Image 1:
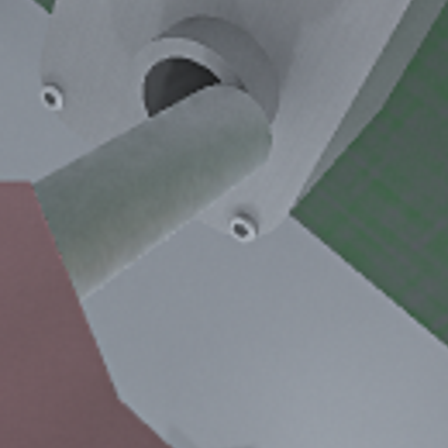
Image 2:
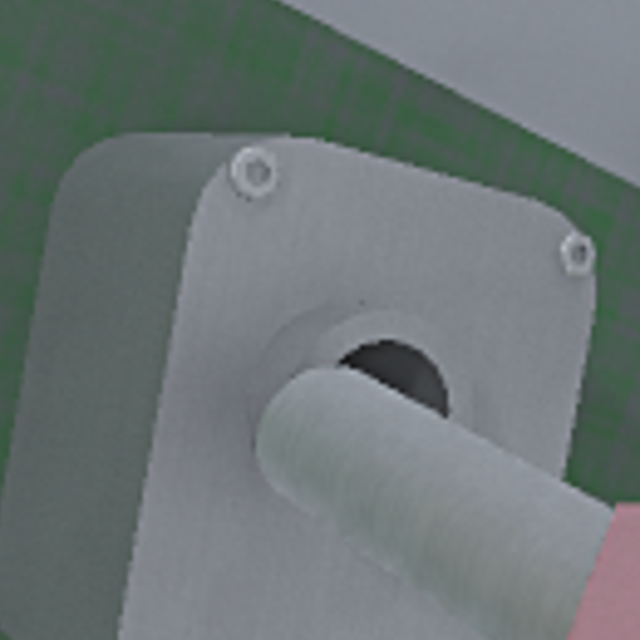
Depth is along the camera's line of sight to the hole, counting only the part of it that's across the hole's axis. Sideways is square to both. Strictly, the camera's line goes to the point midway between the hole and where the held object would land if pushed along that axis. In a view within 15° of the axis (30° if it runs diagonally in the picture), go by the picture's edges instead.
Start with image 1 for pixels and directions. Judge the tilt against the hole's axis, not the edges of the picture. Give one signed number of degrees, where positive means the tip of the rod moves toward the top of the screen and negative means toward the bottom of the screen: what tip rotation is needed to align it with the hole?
5.9

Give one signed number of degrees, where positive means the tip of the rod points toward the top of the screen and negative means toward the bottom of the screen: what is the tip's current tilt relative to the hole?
-5.9

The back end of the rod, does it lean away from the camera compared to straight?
No

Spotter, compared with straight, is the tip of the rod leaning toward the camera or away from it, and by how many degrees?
Away from the camera, 6.7°

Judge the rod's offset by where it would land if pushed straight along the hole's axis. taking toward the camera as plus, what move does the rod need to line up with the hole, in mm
-5 mm

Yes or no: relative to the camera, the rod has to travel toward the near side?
No

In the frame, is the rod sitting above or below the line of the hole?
Below

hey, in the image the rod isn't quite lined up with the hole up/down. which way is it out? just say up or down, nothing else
down
